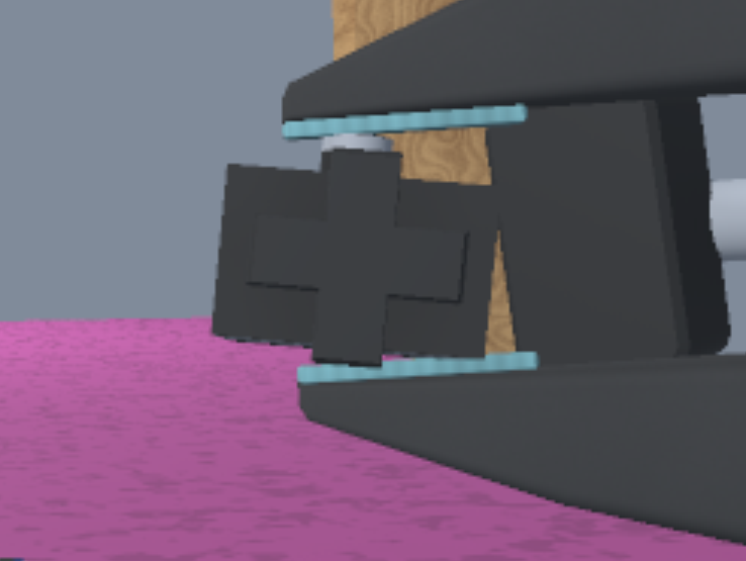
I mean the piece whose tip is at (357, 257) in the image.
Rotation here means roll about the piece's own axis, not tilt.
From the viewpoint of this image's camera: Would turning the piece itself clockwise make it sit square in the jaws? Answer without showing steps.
No
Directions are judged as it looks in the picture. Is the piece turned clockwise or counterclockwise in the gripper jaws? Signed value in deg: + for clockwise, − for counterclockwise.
+8.9
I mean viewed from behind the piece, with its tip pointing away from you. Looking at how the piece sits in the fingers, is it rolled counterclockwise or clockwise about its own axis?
Counterclockwise
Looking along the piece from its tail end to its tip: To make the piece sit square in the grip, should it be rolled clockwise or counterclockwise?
Clockwise
